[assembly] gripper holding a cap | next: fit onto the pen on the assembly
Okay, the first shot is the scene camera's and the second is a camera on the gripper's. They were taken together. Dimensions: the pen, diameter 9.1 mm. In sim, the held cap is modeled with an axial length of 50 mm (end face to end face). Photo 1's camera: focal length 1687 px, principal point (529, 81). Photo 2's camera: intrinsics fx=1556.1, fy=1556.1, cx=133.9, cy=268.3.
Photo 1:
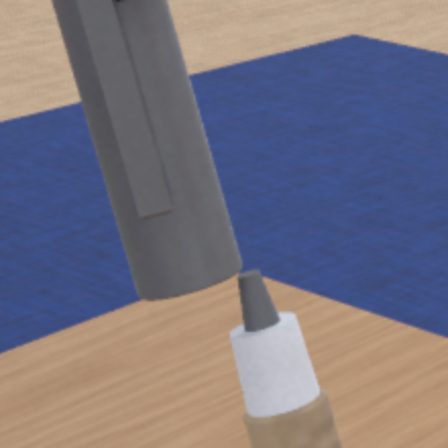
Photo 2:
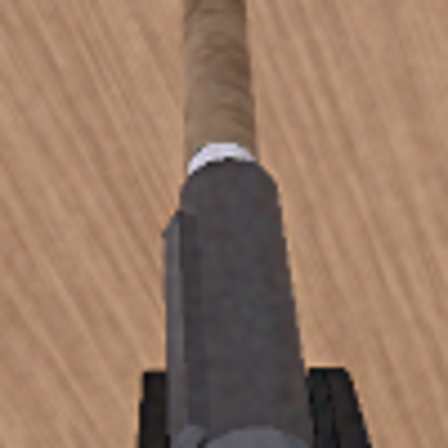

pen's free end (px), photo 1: (248, 273)
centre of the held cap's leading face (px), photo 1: (191, 283)
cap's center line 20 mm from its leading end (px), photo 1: (144, 121)
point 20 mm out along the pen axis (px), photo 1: (203, 114)
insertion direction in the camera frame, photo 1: [0.24, 0.96, 0.15]
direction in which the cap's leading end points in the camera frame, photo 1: [0.25, 0.96, 0.13]
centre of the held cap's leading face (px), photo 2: (228, 199)
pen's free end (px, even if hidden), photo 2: (225, 239)
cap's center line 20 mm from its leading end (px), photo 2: (238, 295)
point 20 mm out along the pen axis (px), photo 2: (230, 336)
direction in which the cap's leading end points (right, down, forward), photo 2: [0.00, -0.58, 0.81]
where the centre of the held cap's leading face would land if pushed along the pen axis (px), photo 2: (228, 194)
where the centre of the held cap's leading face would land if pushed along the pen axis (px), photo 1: (194, 293)
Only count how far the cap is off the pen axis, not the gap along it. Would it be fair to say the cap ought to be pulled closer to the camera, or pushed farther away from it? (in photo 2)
pushed
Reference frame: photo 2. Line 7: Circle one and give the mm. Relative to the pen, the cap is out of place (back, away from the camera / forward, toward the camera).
Forward, toward the camera, 7 mm
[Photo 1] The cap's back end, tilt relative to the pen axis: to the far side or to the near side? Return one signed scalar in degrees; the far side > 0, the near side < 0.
+1.4
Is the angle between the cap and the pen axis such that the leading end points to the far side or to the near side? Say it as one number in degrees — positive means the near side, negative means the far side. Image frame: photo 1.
+1.4
